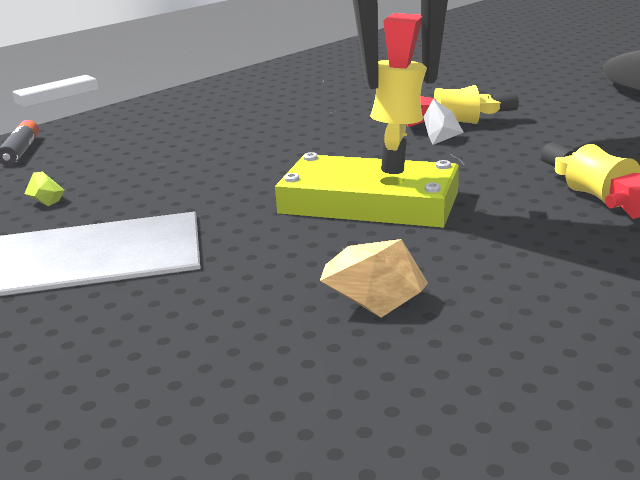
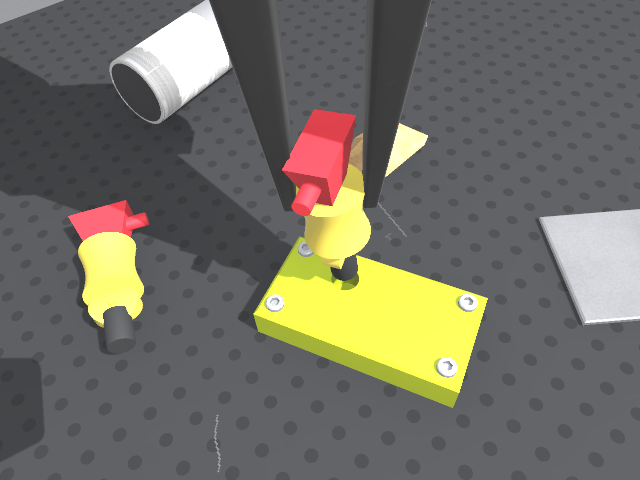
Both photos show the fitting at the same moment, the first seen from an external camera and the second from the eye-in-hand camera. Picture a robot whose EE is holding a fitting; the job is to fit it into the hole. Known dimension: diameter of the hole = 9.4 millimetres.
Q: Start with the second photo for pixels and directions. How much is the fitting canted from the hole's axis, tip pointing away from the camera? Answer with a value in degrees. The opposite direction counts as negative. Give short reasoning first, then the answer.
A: If it were straight, the fitting would be seen about 35° from end-on
It's seen about 33° from end-on
Its back end leans 35 - 33 = 2° closer to the camera, so its tip points farther from the camera
=> +2

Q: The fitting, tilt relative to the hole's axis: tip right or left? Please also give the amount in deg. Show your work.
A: Tip at (344, 269)
50 mm back along its center line: (324, 166)
If it were straight, that would be at (343, 160)
The difference has a component of 18.1 px left
At about 3.85 px/mm, that's 18.1 / 3.85 = 4.7 mm
Its back end leans asin(4.7 / 50) = 5° that way, so its tip points right
=> Right, 5°

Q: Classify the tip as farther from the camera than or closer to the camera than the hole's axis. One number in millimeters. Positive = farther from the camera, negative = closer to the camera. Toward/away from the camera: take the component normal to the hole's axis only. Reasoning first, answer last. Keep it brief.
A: The second photo: tip at (344, 269), hole at (345, 278)
The first photo: tip at (392, 170), hole at (392, 180)
Let g be the gap along the axis, d the offset away from the second photo's camera, and s the offset to the right in the second photo
s ≈ -0.1 mm
In the second photo it looks 2.9 mm out along the axis: 0.56 g + 0.83 d = 2.9
In the first photo it looks 4.0 mm out along the axis: 0.92 g - 0.38 d - 0.07 s = 4.0
Solving: g = 4.5 mm, d = 0.4 mm
=> +0.4
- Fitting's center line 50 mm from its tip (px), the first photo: (402, 42)
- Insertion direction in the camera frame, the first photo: [0.06, 0.89, 0.45]
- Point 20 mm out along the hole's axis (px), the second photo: (344, 242)
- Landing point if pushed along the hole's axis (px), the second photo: (344, 277)
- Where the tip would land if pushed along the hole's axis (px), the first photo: (392, 181)
